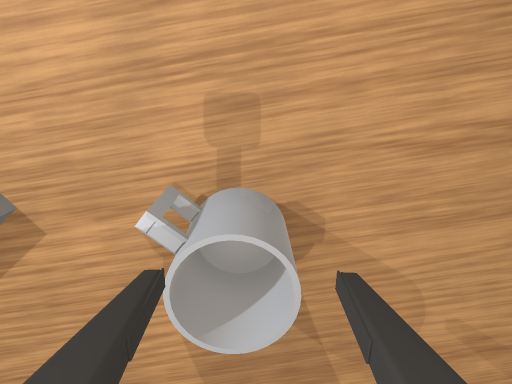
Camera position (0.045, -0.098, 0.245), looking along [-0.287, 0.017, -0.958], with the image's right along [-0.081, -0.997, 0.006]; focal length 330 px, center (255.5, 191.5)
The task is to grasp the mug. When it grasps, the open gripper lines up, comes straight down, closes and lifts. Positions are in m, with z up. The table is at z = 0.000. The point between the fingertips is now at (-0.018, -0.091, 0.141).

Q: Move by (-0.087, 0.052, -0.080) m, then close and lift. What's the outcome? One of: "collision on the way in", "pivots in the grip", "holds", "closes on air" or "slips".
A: closes on air
